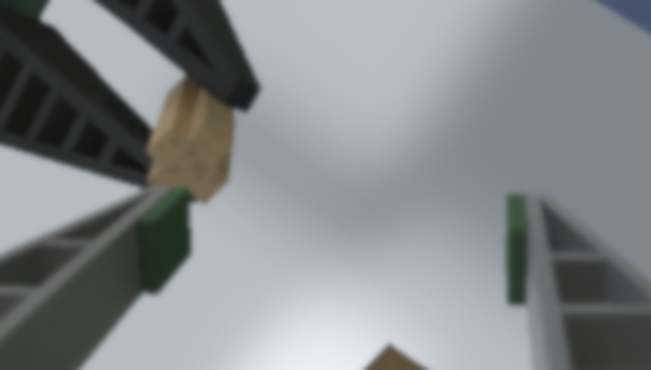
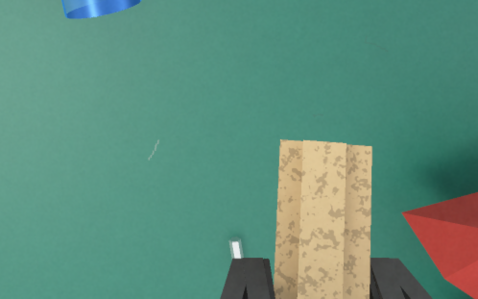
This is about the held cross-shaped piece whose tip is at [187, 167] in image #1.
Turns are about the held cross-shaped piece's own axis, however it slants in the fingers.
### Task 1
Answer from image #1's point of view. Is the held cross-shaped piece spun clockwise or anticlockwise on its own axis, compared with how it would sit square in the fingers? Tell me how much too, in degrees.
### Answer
15° clockwise
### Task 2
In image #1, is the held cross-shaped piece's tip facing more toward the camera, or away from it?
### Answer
Toward
